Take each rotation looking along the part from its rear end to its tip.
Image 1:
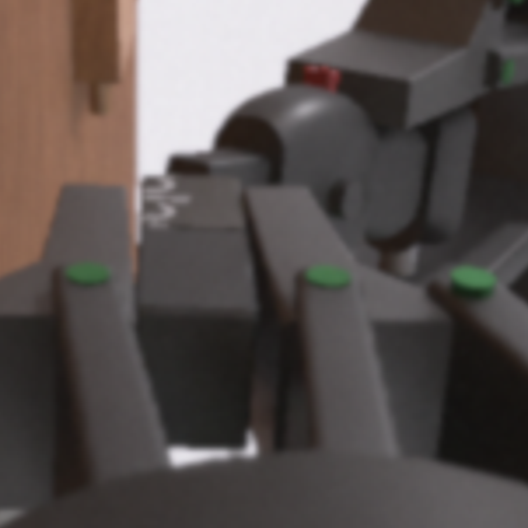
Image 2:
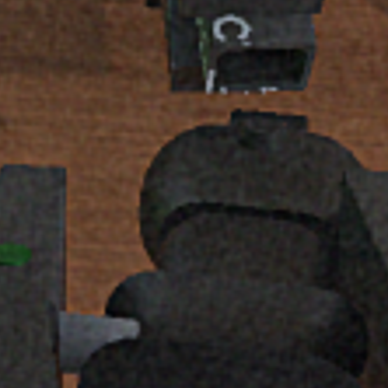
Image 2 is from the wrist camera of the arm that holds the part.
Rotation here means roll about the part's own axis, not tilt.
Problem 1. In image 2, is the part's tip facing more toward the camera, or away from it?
away
